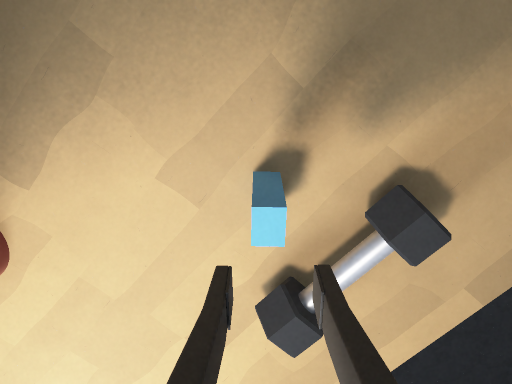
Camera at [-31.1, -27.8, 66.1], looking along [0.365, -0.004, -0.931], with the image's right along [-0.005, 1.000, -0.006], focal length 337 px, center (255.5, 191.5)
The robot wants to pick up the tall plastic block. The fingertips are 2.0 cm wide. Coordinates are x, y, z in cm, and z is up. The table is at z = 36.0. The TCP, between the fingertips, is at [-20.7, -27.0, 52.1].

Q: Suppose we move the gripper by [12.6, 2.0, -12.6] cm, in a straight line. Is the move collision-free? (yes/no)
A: no

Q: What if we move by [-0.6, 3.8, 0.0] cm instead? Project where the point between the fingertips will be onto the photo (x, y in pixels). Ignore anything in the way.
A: [351, 272]
